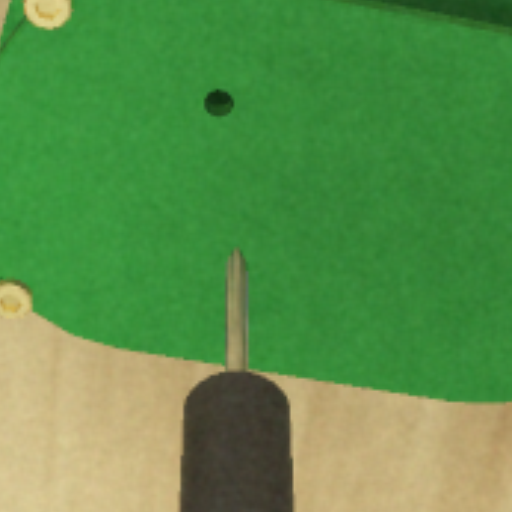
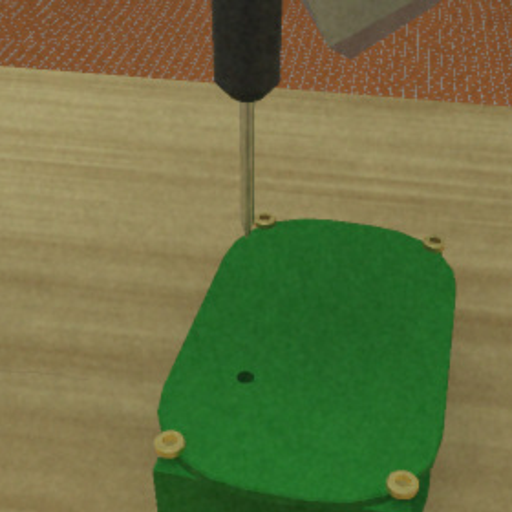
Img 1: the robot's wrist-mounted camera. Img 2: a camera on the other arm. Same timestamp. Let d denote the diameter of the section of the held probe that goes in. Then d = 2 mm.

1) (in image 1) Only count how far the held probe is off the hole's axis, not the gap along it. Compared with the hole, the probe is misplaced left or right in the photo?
Right
